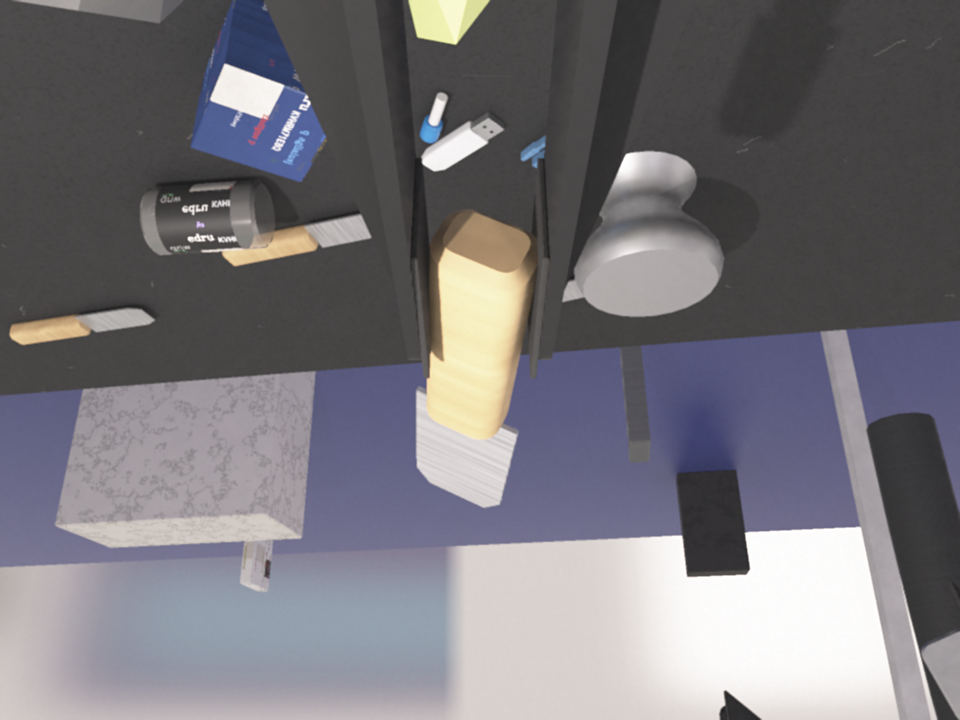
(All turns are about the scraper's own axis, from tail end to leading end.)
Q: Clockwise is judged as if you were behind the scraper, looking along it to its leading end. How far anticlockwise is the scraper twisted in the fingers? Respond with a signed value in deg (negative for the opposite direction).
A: -25
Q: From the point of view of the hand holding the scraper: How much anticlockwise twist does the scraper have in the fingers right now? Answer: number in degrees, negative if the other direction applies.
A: -25
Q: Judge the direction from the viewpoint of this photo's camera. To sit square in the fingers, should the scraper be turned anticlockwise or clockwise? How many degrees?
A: Anticlockwise, 25°
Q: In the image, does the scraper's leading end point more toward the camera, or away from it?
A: Away
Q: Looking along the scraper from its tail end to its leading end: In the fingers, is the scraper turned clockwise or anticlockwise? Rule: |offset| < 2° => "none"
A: Clockwise
